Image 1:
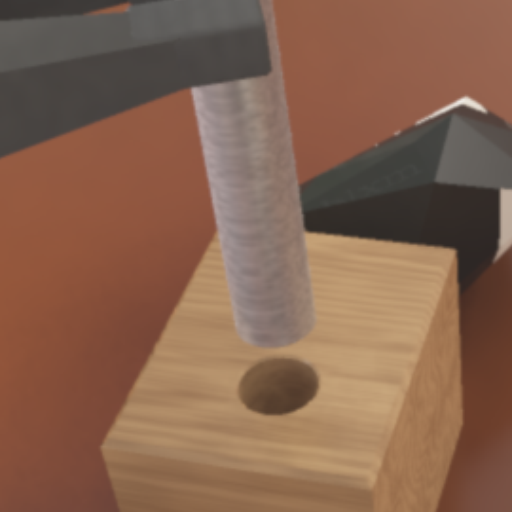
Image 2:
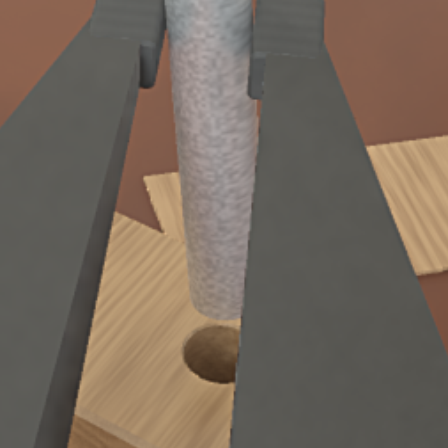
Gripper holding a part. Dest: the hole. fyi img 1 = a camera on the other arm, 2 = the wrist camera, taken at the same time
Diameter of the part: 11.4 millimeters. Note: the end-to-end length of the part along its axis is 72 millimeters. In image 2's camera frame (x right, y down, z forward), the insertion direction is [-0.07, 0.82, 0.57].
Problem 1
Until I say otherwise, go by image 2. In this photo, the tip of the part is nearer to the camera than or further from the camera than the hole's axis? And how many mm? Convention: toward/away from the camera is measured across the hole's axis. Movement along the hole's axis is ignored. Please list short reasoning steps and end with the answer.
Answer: Image 2: tip at [227, 295], hole at [221, 352]
Image 1: tip at [276, 326], hole at [277, 384]
Let g be the gap along the axis, d the offset away from image 2's camera, and s the offset to the right in image 2
s ≈ 0.0 mm
In image 2 it looks 8.4 mm out along the axis: 0.68 g + 0.74 d = 8.4
In image 1 it looks 1.2 mm across the axis (right is positive): 1.0 d + 0.04 s = 1.2
Solving: g = 11.0 mm, d = 1.2 mm
=> Further, 1.2 mm

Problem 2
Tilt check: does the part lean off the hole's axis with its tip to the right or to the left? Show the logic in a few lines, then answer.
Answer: Tip at [227, 295]
50 mm back along its center line: [209, 19]
If it were straight, that would be at [252, 21]
The difference has a component of 42.9 px to the left
At about 7.64 px/mm, that's 42.9 / 7.64 = 5.6 mm
Its top leans asin(5.6 / 50) = 6° that way, so its tip points to the right
=> Right

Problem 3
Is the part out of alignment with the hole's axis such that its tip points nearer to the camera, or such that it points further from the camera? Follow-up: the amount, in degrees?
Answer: 0°
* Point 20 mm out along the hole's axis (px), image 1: [260, 280]
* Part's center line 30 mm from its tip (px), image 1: [246, 136]
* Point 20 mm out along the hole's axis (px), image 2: [230, 258]
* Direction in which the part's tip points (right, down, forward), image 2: [0.04, 0.82, 0.56]
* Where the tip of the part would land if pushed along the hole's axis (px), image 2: [222, 346]
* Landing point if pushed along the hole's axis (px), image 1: [285, 382]

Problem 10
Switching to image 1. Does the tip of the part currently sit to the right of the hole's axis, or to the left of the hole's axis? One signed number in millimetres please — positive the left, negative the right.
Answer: -1.2

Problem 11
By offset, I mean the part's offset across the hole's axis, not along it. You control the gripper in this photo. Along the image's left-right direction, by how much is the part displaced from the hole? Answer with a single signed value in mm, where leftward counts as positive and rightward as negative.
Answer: -1.2 mm
